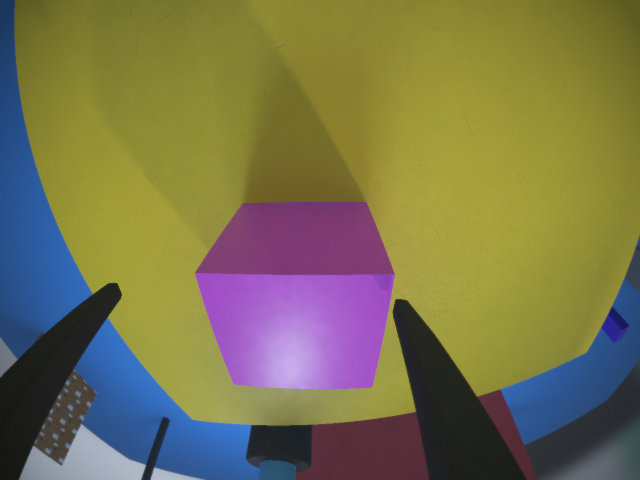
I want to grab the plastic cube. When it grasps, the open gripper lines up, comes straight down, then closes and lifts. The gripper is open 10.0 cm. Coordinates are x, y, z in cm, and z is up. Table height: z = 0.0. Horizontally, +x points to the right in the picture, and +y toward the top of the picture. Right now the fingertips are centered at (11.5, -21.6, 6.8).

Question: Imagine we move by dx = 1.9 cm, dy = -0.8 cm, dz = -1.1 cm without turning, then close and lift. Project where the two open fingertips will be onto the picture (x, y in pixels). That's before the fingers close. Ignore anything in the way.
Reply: (175, 291) and (431, 299)

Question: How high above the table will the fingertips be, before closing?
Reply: 5.7 cm

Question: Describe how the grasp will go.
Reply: It's held firmly, and lifts cleanly.

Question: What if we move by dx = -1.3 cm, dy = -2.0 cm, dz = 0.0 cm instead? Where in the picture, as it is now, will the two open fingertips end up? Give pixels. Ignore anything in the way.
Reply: (115, 322) and (348, 346)

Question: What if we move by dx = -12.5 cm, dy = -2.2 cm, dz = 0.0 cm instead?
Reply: (10, 298) and (102, 327)

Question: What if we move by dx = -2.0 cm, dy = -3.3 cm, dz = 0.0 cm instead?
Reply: (116, 340) and (329, 367)
